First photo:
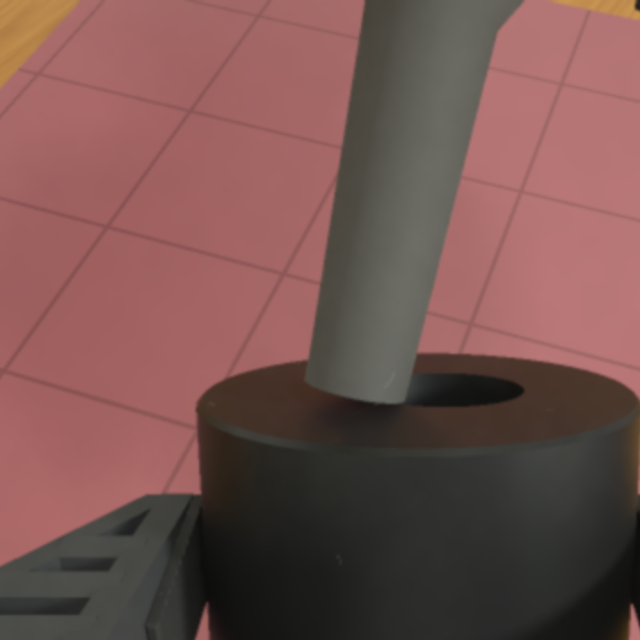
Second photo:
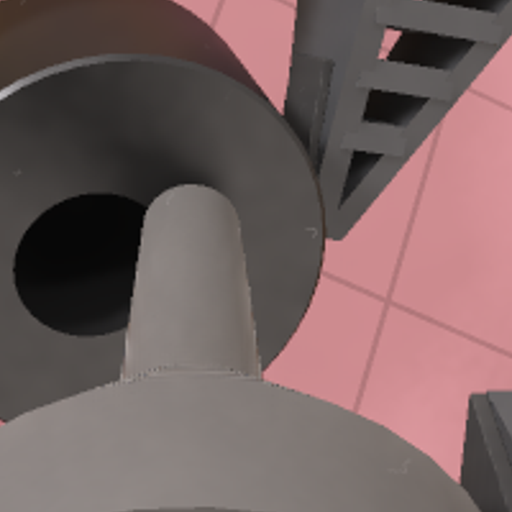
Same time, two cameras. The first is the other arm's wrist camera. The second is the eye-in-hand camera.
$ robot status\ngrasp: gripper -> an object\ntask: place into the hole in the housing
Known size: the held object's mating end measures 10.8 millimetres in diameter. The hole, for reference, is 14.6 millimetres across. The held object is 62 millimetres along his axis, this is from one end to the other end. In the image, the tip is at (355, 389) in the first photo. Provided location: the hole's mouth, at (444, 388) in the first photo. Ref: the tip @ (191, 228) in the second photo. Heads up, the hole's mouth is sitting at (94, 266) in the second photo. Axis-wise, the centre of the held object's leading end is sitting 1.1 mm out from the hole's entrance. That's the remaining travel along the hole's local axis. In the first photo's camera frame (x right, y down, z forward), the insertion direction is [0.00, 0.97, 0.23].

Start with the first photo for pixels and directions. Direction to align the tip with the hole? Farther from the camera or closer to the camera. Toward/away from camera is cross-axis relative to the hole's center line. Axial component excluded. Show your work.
The first photo: tip at (355, 389), hole at (444, 388)
The second photo: tip at (191, 228), hole at (94, 266)
Let g be the gap along the axis, d the offset away from the first photo's camera, and s the offset to the right in the first photo
s ≈ -7.8 mm
In the first photo it looks -0.1 mm out along the axis: 0.98 g + 0.21 d + 0.01 s = -0.1
In the second photo it looks -0.5 mm out along the axis: 0.48 g + 0.78 d - 0.4 s = -0.5
Solving: g = 1.1 mm, d = -5.3 mm
Answer: Farther
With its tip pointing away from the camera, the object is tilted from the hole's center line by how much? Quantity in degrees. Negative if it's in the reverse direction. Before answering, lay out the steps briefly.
If it were straight, the object would be seen about 78° from end-on
It's seen about 80° from end-on
Its tail end leans 80 - 78 = 2° farther from the camera, so its tip points closer to the camera
Answer: -2
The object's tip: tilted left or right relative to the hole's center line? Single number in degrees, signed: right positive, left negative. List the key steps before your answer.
Tip at (355, 389)
30 mm back along its center line: (429, 25)
If it were straight, that would be at (349, 11)
The difference has a component of 80.4 px right
At about 12.73 px/mm, that's 80.4 / 12.73 = 6.3 mm
Its tail end leans asin(6.3 / 30) = 12° that way, so its tip points left
Answer: -12
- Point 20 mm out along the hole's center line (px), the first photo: (445, 161)
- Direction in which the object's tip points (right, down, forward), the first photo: [-0.21, 0.96, 0.17]
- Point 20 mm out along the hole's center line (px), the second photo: (134, 384)
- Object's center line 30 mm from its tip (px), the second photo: (191, 420)
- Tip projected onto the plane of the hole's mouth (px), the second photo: (188, 223)
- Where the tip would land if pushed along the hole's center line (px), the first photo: (355, 402)
